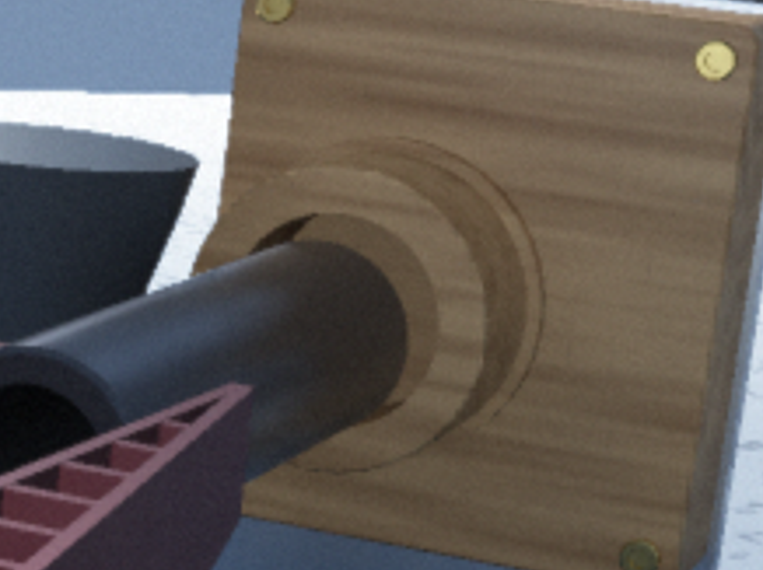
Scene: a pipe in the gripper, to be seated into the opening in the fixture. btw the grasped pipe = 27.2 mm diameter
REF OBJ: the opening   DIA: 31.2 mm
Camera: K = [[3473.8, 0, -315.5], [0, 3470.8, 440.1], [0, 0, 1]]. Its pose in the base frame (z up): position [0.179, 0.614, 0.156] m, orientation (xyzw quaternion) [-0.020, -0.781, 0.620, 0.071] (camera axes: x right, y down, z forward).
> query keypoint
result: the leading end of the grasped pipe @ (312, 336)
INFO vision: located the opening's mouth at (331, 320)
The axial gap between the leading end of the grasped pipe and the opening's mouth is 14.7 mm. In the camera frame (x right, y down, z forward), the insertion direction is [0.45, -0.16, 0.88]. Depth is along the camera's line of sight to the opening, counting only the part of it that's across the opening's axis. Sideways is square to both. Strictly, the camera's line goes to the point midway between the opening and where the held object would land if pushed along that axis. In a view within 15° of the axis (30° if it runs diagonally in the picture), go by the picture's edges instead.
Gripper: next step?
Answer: It's lined up and straight, so slide it straight in.
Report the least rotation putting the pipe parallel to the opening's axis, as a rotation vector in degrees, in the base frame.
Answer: [0, 0, 0]
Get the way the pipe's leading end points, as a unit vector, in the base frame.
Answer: [-0.56, -0.83, 0.00]
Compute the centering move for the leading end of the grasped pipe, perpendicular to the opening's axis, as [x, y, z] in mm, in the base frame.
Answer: [1.4, -0.9, 0.0]
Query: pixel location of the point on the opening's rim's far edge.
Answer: (237, 363)
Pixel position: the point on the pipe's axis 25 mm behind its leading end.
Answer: (257, 361)
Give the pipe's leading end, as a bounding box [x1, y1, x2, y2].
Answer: [219, 239, 408, 431]
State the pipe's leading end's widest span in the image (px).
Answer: 194
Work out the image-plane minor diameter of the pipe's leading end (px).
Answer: 185
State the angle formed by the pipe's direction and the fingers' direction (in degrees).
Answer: 4
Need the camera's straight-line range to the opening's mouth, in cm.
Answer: 50.7 cm
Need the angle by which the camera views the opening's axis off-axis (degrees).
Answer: 18
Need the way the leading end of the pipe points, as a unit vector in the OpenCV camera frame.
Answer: [0.45, -0.16, 0.88]
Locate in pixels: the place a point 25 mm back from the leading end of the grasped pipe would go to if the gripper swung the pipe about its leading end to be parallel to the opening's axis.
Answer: (258, 361)
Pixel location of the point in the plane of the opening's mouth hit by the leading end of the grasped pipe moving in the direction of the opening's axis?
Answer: (342, 322)
